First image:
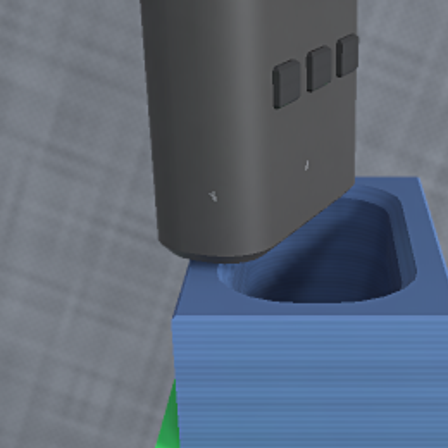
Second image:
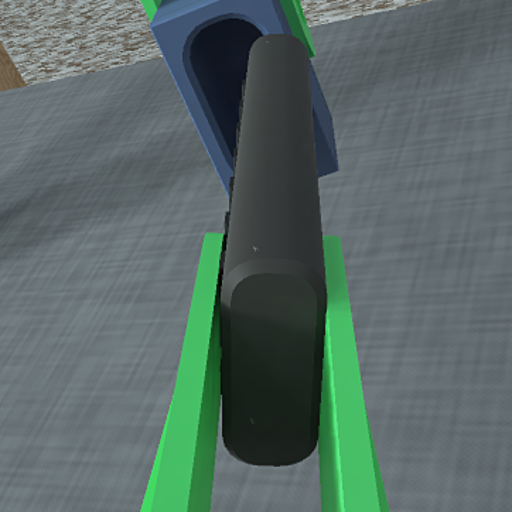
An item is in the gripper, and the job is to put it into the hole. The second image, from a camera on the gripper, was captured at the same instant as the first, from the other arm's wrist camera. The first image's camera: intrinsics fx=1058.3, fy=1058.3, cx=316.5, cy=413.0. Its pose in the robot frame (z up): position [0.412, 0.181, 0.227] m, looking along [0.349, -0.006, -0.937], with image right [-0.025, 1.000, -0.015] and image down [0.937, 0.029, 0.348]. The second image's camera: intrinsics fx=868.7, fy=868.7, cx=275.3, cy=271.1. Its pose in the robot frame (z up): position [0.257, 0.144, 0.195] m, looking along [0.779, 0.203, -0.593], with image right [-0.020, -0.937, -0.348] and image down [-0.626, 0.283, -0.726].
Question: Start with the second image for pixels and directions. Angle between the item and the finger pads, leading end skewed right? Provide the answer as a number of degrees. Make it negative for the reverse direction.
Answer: 0
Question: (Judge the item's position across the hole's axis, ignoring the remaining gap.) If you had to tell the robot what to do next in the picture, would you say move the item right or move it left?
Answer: I'd say move it left.
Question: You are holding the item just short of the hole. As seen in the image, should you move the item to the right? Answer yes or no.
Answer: No
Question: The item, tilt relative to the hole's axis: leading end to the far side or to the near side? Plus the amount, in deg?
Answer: 0°
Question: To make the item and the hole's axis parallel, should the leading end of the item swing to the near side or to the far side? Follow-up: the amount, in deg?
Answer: 0°
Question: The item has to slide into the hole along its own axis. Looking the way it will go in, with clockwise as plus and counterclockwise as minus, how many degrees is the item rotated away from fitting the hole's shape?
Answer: +23°
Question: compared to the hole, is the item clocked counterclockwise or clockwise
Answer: clockwise
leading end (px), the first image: x=263, y=218
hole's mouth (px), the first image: x=317, y=233
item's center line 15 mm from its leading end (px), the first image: x=260, y=83
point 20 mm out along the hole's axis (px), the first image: x=317, y=48
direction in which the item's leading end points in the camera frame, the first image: [0.00, 0.88, 0.48]
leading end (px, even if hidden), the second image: x=277, y=104
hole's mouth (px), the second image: x=248, y=102
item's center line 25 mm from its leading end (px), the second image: x=276, y=147
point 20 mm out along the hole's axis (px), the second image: x=244, y=135
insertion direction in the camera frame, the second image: [0.01, -0.51, 0.86]
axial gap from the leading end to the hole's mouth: 0.9 mm
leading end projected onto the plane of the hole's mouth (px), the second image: x=277, y=103
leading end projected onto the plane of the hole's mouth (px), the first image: x=264, y=226
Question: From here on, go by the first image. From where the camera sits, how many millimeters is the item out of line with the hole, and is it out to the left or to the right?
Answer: 6.0 mm, to the left
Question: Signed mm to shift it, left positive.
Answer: -6.0 mm
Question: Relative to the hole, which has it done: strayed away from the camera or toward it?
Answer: away
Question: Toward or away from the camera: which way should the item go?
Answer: Toward the camera
